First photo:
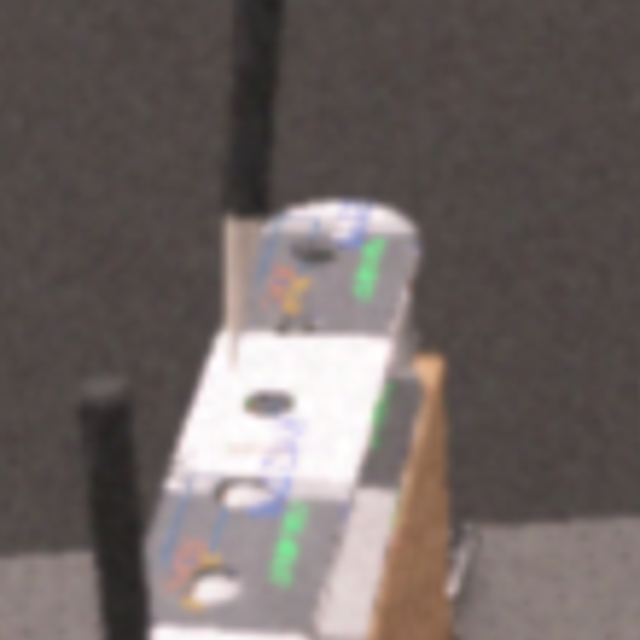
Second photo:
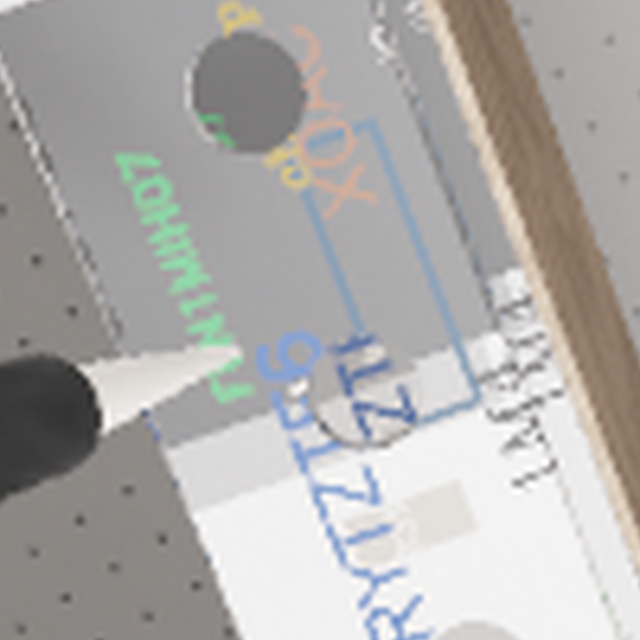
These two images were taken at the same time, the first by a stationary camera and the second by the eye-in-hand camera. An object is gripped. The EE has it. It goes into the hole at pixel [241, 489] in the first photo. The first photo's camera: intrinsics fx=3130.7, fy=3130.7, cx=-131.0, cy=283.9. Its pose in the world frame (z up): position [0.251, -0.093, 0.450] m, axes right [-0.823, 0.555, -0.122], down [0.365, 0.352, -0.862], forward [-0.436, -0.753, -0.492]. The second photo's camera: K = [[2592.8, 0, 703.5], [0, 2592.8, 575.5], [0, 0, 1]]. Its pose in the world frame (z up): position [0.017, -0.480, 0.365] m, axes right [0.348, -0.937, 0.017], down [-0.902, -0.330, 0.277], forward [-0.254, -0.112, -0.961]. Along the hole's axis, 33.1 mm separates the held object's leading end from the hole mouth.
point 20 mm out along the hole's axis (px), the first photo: (234, 397)
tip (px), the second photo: (232, 350)
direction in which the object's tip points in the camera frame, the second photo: [0.16, -0.20, 0.97]
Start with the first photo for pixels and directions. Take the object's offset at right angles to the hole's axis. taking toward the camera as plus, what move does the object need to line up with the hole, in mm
-12.5 mm
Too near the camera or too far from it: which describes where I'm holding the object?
Too near the camera.
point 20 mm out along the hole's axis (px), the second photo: (339, 443)
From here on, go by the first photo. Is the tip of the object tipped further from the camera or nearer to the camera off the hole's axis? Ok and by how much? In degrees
further, 9°
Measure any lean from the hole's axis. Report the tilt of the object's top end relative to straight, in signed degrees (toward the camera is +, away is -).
+9°
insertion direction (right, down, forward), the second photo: [-0.02, -0.28, 0.96]
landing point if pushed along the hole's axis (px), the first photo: (244, 528)
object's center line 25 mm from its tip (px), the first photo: (240, 259)
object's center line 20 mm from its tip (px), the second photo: (137, 383)
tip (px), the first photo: (232, 371)
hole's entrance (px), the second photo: (365, 393)
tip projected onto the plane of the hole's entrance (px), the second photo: (289, 280)
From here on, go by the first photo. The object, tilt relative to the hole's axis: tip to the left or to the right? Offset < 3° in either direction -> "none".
left
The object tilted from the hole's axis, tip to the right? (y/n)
no
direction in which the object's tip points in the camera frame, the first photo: [0.02, 0.77, 0.63]
